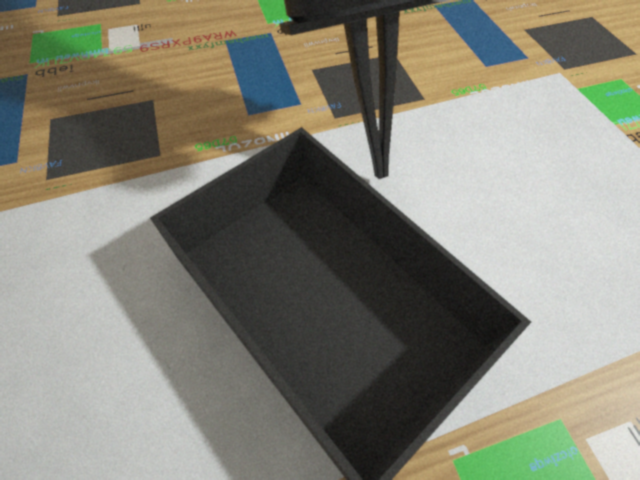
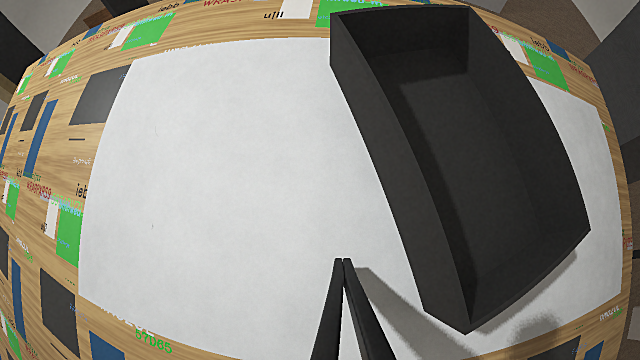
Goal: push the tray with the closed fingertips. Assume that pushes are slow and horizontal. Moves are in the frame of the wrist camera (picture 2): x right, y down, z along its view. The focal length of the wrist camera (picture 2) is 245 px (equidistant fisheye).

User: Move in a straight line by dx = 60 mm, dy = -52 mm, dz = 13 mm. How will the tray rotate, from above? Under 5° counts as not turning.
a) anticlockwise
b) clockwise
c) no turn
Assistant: c

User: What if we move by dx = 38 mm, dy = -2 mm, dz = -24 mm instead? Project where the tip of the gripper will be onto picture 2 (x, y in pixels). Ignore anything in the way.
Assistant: (419, 272)

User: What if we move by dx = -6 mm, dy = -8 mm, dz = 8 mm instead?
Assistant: (331, 248)
